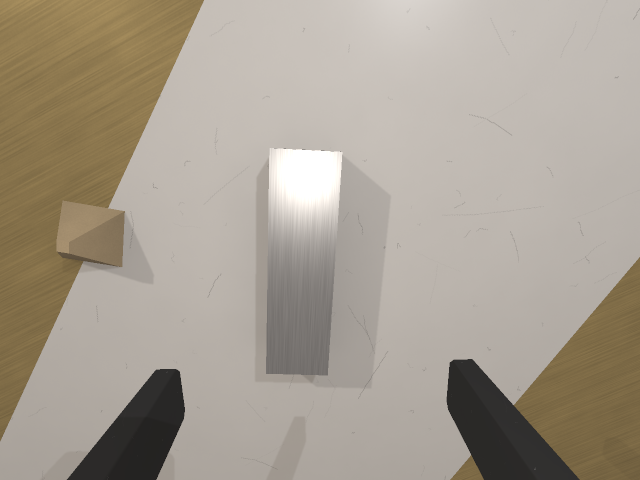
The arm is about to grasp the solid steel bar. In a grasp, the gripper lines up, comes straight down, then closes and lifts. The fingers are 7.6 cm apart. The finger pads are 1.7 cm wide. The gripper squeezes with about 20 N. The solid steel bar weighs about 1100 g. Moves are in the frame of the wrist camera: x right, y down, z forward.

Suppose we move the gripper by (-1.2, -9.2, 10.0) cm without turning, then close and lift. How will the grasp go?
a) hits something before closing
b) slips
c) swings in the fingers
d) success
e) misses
c

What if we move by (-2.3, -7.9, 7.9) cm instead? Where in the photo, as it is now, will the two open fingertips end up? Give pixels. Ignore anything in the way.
(198, 169) and (347, 166)
